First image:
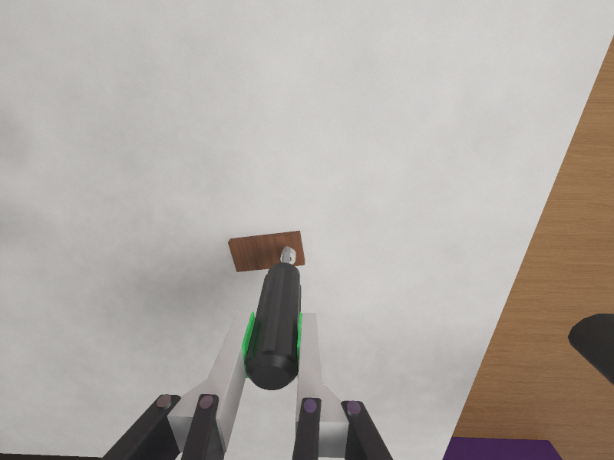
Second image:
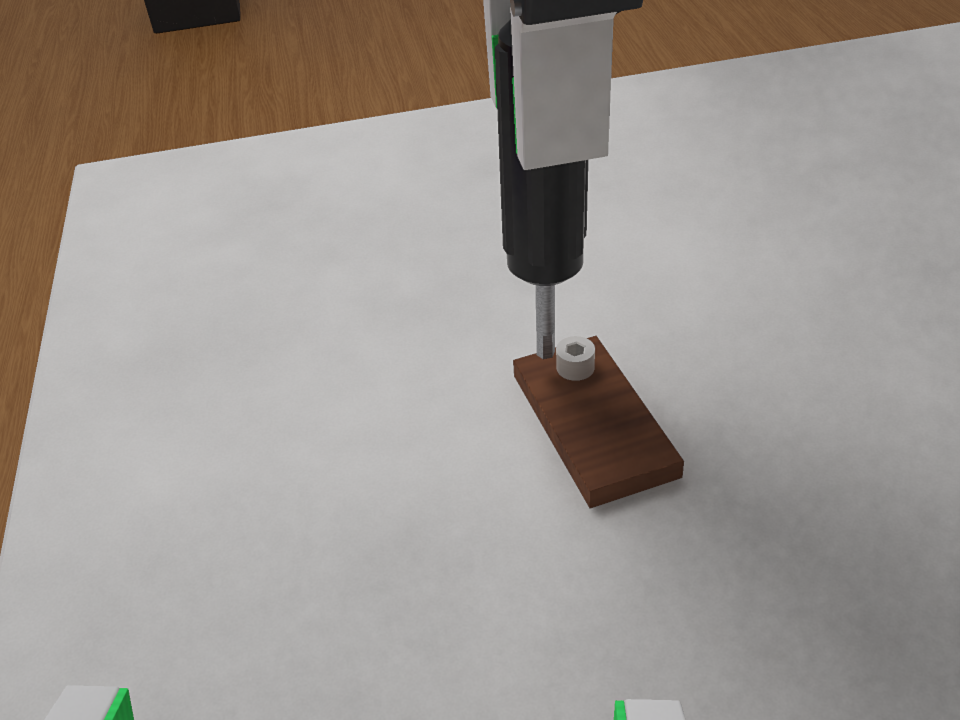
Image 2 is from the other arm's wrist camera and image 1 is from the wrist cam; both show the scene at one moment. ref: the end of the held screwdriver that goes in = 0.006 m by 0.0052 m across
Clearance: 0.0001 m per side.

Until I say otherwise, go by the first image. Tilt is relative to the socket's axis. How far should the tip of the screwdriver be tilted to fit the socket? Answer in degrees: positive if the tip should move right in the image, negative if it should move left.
+2°

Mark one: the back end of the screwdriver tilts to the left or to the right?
right

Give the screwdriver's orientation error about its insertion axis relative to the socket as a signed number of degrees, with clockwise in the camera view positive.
8°

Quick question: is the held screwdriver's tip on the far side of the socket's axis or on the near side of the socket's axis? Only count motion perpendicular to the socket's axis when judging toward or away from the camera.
Near side

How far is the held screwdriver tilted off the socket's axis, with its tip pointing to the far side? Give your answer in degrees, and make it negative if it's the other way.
-1
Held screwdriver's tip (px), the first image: (287, 248)
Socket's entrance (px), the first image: (287, 259)
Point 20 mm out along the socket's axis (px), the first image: (285, 273)
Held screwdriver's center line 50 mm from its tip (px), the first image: (282, 289)
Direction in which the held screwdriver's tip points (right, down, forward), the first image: [0.00, -0.44, 0.90]
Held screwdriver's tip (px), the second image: (545, 354)
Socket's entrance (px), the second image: (575, 348)
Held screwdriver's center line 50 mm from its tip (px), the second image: (544, 222)
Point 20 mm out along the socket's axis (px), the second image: (575, 300)
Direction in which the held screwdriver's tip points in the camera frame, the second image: [0.05, 0.76, 0.65]
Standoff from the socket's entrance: 0.2 mm
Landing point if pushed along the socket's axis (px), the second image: (545, 354)
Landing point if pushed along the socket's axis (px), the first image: (287, 248)
